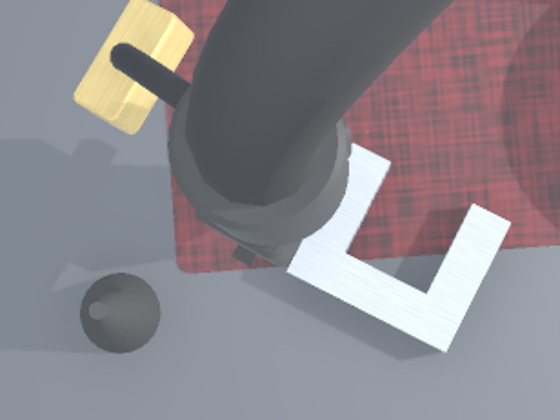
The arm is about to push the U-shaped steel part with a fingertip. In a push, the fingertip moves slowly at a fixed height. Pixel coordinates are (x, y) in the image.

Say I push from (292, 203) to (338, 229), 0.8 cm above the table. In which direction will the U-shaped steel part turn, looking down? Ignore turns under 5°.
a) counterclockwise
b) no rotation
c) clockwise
b
